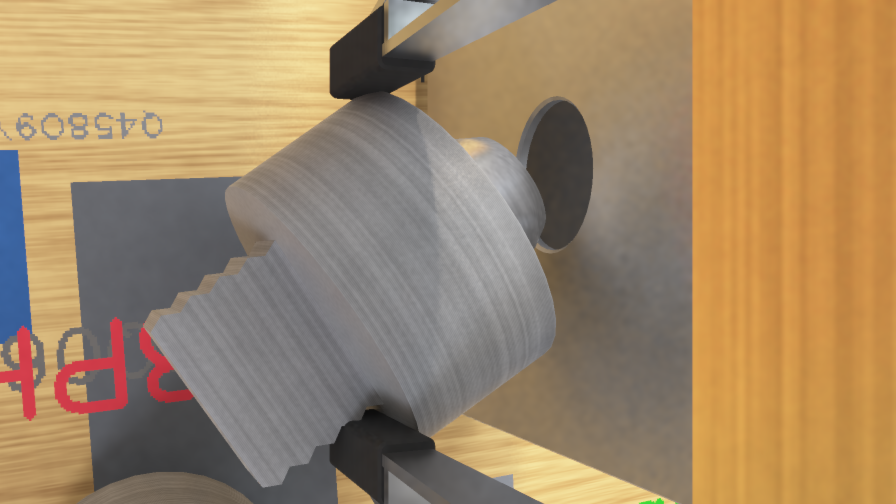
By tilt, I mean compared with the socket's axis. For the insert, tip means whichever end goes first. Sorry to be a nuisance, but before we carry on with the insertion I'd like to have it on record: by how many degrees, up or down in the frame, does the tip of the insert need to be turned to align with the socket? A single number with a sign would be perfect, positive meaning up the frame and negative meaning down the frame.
-34°
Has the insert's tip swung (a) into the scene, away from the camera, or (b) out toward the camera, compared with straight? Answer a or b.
a
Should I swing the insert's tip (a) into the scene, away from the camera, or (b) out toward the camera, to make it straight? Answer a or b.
b
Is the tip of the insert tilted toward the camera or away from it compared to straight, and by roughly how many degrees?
Away from the camera, 4°
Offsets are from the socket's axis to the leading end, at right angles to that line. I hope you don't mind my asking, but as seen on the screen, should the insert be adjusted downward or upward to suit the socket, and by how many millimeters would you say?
Upward, 2.4 mm
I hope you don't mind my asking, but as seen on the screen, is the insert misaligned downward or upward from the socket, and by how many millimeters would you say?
Downward, 2.4 mm
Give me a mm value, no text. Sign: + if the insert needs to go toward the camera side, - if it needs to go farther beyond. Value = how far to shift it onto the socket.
2.3
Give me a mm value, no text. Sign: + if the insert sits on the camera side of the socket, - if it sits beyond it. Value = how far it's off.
-2.3
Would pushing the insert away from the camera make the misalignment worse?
Yes
